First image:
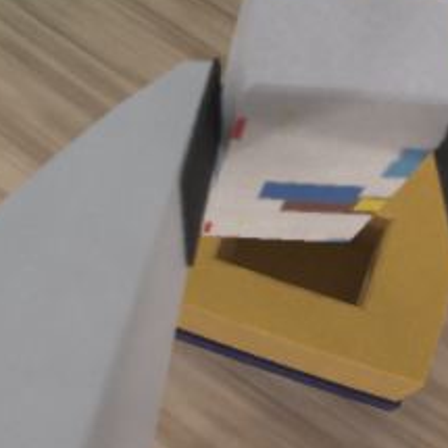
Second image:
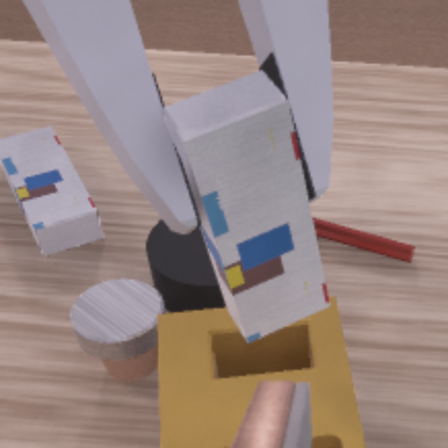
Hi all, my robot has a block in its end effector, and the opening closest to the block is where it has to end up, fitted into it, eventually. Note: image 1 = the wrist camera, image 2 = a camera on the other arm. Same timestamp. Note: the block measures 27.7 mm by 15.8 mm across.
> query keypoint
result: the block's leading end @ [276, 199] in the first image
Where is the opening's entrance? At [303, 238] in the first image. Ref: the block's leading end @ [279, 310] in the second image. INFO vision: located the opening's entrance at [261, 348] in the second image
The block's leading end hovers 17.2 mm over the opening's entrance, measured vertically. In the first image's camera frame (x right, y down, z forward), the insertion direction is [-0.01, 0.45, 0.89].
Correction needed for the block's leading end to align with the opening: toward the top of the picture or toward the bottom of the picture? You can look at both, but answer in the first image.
down
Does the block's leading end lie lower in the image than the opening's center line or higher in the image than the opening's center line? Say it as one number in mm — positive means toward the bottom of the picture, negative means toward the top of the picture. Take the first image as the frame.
-3.3
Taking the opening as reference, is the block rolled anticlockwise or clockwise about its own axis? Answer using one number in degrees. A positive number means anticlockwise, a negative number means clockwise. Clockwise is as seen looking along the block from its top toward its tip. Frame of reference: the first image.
+18
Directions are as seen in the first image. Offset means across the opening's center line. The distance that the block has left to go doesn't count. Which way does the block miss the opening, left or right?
left
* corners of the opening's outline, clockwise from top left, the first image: [247, 170], [391, 218], [362, 307], [214, 256]
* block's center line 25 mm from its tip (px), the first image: [297, 159]
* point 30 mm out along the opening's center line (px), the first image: [311, 197]
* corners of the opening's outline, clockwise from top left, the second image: [210, 332], [307, 322], [314, 365], [213, 377]
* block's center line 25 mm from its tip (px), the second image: [263, 249]
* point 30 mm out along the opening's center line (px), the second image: [253, 278]
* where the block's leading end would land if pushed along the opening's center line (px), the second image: [283, 349]
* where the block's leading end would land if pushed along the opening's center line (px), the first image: [274, 222]
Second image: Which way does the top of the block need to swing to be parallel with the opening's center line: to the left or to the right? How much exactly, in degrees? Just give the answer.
7° right
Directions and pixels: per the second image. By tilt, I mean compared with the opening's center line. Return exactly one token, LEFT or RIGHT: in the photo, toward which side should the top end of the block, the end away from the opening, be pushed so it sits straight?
RIGHT
